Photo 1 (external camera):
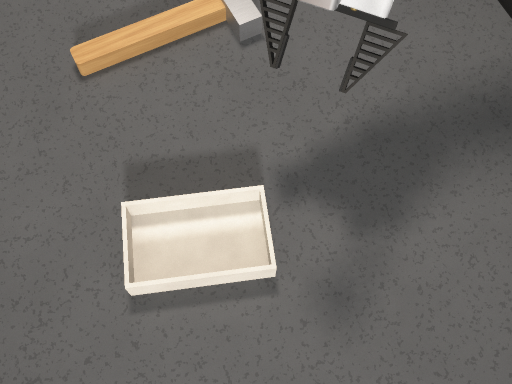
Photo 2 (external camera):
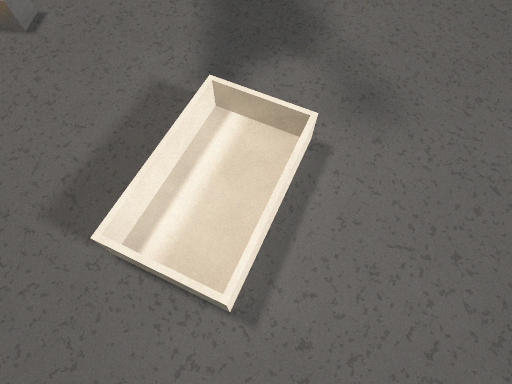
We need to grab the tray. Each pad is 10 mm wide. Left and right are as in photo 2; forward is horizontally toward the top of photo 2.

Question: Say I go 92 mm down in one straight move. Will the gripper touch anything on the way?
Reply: No.
